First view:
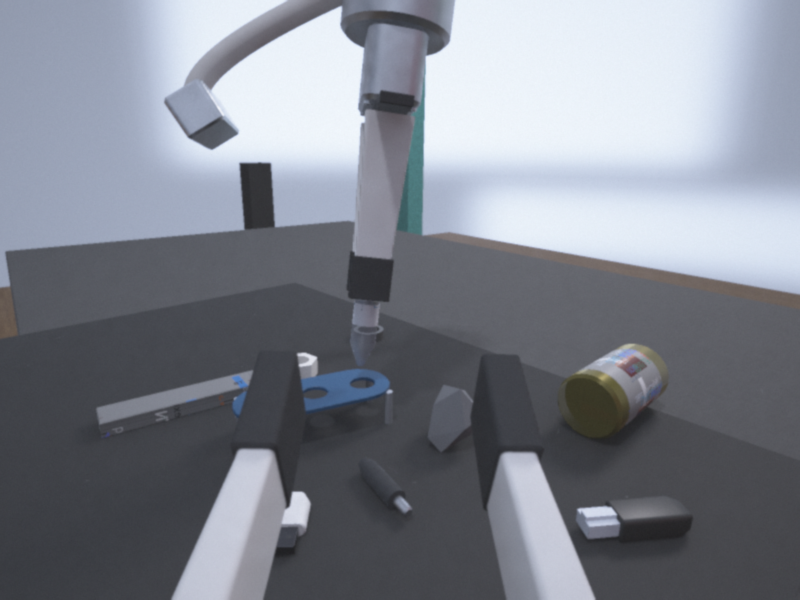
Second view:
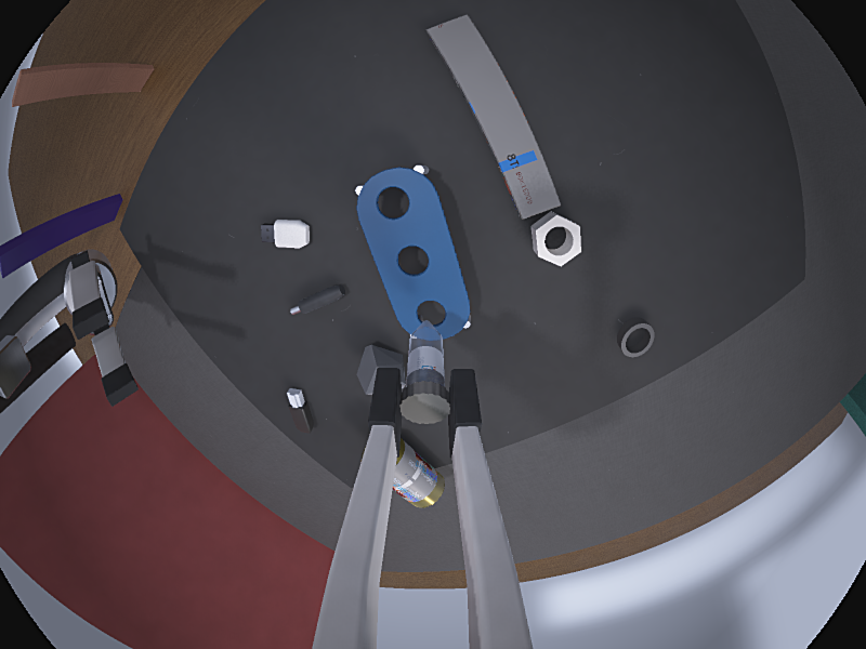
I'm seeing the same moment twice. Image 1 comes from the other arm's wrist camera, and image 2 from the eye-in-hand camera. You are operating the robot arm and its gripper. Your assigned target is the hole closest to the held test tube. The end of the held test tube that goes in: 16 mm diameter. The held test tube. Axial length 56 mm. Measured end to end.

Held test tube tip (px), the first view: (360, 365)
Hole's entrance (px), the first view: (362, 382)
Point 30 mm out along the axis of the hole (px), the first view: (361, 339)
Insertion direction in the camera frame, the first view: [-0.01, 0.96, 0.27]
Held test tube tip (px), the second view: (426, 323)
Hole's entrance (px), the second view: (430, 314)
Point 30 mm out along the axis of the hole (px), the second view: (424, 343)
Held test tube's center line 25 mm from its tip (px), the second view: (425, 355)
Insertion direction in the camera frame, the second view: [0.11, -0.51, 0.85]
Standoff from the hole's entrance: 12.9 mm
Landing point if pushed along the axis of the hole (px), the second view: (429, 312)
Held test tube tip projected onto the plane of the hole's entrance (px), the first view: (360, 383)
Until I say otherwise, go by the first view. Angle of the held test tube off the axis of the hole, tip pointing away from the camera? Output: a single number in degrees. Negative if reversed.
-7
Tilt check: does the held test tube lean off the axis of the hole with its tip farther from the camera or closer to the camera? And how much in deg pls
7° closer
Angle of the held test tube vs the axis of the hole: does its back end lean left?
No
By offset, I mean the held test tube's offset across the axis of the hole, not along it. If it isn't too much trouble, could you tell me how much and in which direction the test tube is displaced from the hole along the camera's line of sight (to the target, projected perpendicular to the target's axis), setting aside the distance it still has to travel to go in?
1.0 mm toward the camera
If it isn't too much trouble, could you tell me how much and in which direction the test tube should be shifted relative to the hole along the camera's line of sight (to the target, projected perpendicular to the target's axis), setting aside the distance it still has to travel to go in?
1.0 mm away from the camera
